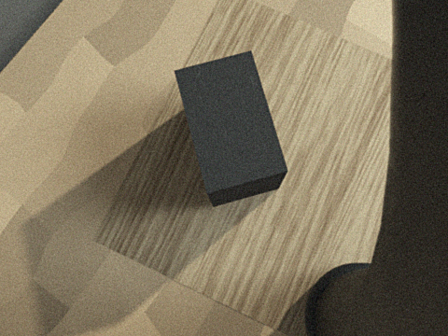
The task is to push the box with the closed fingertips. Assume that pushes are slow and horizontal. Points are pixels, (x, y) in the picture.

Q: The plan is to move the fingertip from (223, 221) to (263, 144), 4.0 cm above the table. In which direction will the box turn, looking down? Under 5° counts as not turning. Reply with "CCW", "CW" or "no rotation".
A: CCW
